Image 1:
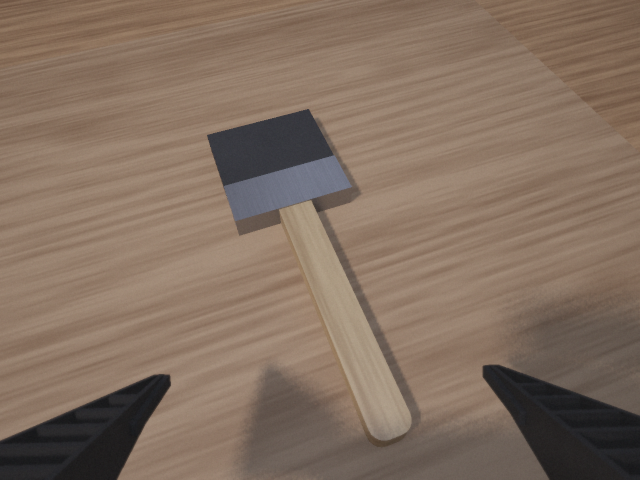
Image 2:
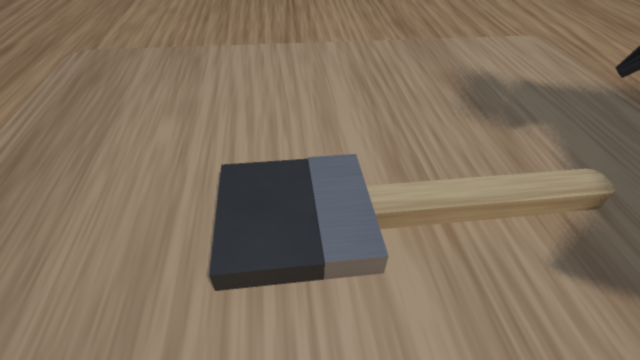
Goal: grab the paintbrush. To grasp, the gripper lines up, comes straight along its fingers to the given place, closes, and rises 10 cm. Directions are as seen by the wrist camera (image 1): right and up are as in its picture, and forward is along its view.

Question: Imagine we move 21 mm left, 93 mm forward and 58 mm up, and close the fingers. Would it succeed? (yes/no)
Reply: no
